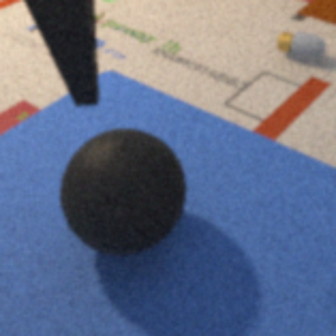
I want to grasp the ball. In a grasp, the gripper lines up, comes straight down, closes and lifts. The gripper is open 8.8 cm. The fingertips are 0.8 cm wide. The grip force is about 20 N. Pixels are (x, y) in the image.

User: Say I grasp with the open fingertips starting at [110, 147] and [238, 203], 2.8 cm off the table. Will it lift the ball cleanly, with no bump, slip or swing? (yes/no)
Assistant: no
